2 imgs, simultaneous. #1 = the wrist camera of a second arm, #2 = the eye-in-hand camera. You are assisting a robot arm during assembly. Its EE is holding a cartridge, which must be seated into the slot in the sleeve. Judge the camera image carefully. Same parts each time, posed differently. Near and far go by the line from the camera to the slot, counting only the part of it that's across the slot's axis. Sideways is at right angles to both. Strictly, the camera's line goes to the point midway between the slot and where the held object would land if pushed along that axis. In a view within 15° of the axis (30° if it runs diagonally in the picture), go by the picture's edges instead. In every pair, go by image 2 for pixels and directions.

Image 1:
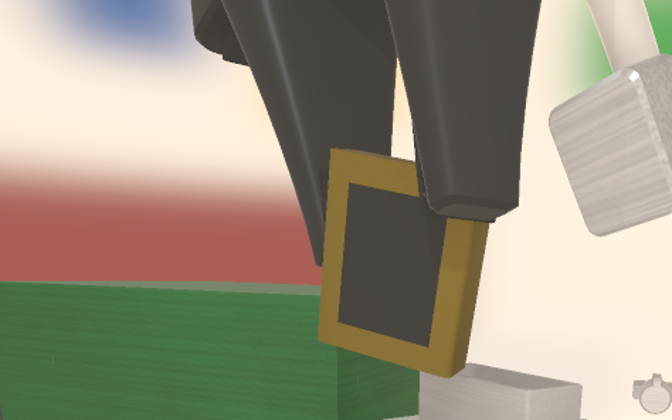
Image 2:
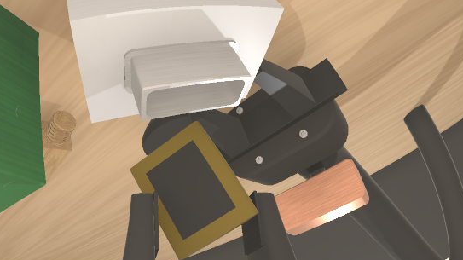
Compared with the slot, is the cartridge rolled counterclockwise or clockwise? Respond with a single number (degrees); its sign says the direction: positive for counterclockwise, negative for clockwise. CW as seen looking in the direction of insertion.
31
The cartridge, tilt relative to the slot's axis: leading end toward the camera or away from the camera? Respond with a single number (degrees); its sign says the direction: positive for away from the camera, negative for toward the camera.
-6
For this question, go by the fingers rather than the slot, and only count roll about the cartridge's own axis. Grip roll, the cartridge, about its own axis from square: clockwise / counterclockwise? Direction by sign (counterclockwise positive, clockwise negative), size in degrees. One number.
30
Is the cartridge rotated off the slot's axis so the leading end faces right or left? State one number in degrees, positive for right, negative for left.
-12

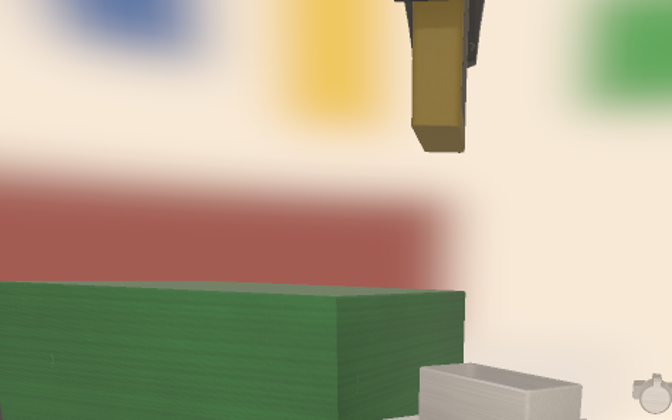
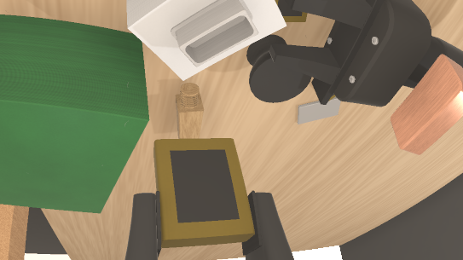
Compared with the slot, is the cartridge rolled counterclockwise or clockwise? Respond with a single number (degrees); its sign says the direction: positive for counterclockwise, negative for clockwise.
-41
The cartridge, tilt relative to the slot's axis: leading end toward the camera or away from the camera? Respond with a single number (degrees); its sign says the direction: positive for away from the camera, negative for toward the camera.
0
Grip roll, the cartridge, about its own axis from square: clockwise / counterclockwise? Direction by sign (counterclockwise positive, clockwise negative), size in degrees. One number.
0
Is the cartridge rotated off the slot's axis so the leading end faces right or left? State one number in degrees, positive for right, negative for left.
0

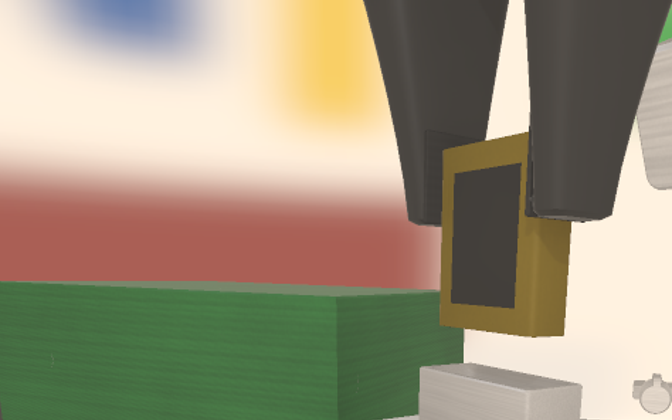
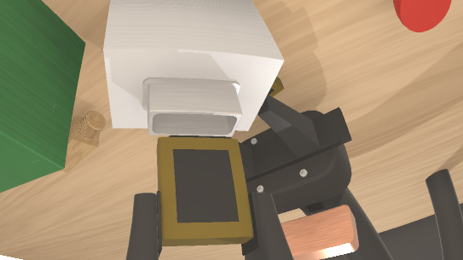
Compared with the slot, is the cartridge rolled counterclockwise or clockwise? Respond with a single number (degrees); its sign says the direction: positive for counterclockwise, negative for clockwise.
0
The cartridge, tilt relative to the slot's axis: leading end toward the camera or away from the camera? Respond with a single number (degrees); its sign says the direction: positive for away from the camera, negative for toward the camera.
0
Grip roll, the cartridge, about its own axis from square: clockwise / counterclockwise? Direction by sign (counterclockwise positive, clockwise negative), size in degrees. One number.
0
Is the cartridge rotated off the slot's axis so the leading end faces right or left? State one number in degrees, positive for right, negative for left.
0

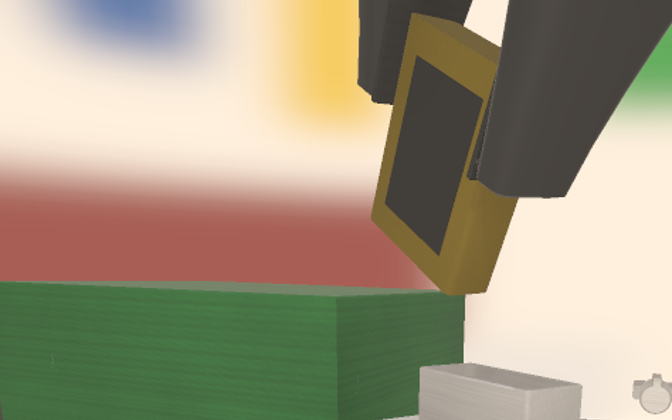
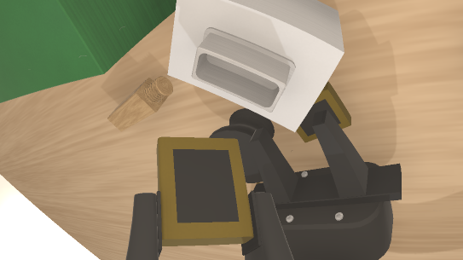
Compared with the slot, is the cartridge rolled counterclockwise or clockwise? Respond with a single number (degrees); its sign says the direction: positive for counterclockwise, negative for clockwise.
0
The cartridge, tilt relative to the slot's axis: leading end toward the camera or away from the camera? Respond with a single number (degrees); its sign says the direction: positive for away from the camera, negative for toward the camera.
-1
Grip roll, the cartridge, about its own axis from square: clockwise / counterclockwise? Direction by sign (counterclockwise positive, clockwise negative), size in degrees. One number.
0
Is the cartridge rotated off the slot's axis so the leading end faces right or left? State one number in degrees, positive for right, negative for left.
-30
